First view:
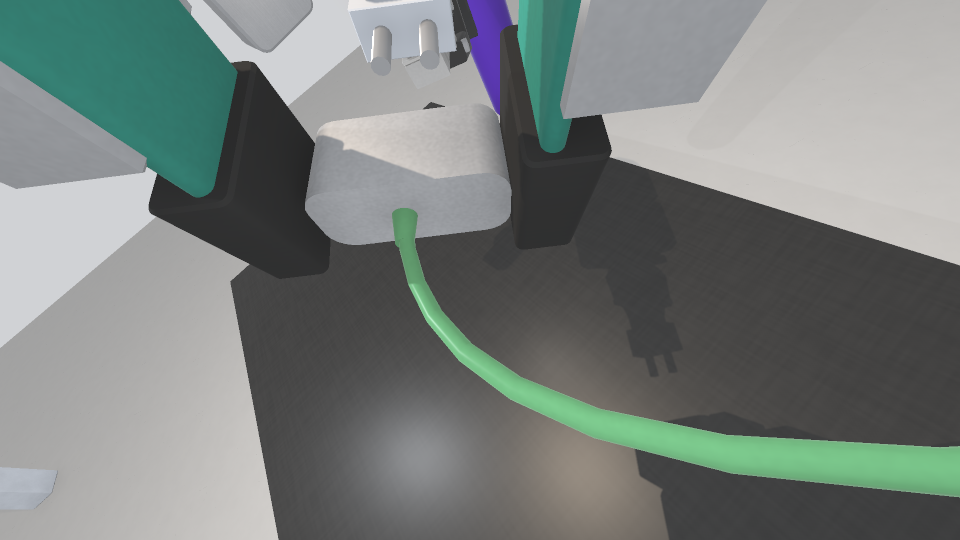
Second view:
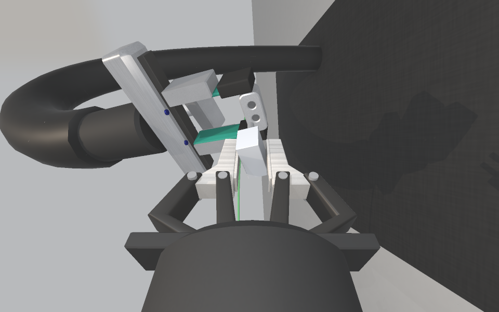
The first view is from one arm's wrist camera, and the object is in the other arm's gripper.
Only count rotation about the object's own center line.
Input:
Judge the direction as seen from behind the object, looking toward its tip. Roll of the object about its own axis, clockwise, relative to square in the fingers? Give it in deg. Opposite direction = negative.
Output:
-16

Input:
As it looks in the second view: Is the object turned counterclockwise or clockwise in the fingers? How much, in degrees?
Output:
Counterclockwise, 16°

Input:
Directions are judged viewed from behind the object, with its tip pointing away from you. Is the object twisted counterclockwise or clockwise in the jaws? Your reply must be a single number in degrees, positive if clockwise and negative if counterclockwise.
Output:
-16
